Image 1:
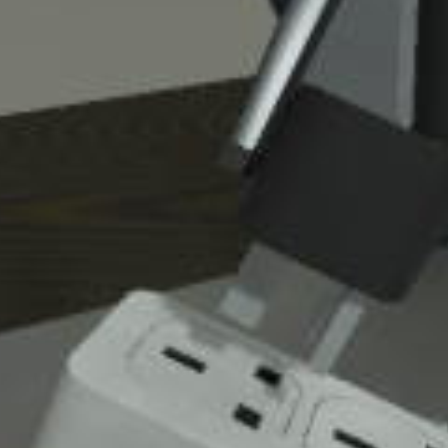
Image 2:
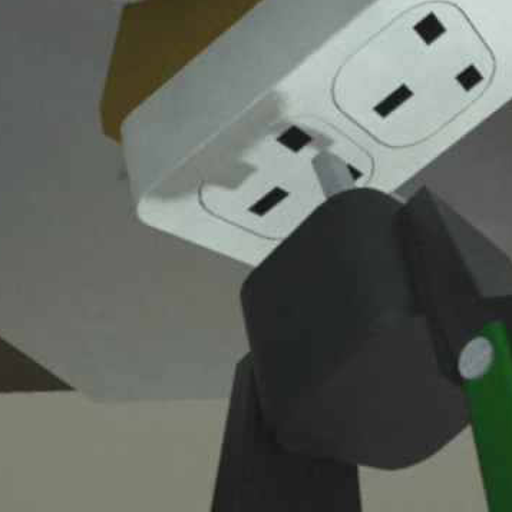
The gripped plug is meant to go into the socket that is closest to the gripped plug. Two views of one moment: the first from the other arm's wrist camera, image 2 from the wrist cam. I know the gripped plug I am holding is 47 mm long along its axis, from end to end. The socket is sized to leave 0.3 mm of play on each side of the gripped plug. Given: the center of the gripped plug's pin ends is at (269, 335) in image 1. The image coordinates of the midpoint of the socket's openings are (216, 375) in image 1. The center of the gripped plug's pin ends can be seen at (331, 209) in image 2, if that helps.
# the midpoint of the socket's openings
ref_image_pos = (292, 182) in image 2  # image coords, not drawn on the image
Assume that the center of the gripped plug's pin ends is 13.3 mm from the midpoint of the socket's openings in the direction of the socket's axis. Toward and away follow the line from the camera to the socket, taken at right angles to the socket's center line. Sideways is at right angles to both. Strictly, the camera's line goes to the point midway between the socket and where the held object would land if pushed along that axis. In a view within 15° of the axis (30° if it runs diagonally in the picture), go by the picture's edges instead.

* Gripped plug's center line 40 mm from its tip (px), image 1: (367, 155)
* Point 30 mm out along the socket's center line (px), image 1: (276, 251)
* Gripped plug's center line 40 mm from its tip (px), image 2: (394, 362)
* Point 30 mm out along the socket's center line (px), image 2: (337, 287)
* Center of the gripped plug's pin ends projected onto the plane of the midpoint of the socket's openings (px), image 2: (312, 167)
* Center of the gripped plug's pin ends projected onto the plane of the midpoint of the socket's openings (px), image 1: (243, 388)
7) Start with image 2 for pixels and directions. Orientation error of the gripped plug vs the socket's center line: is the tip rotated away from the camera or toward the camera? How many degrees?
Away, 10°
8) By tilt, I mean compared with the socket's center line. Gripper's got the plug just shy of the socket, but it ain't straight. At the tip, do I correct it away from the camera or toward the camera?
Toward
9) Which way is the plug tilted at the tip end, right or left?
Right
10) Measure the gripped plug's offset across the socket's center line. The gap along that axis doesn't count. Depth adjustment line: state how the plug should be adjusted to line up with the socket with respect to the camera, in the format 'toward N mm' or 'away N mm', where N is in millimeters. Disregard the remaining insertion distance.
away 2.3 mm
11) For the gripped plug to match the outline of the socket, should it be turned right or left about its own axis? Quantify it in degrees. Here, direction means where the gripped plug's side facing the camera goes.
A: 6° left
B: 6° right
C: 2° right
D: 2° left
B
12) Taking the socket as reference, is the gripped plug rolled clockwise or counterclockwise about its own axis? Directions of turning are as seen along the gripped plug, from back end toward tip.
Counterclockwise
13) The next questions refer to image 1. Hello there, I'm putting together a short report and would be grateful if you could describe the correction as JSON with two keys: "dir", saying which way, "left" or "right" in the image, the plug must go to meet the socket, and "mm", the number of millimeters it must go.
{"dir": "left", "mm": 6.1}
